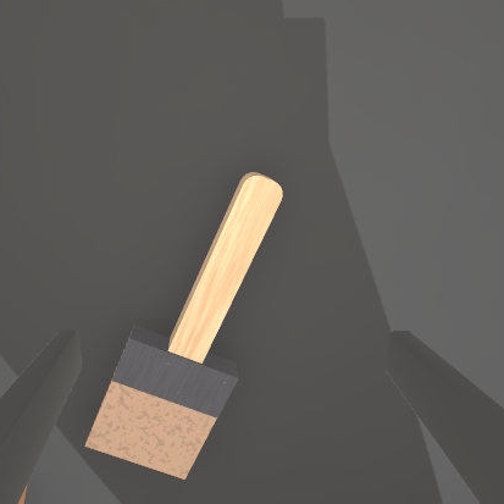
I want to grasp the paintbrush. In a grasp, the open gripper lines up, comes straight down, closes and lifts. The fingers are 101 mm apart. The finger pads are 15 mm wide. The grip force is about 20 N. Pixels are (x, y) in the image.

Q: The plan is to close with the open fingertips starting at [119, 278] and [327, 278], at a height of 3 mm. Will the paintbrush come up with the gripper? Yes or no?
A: Yes
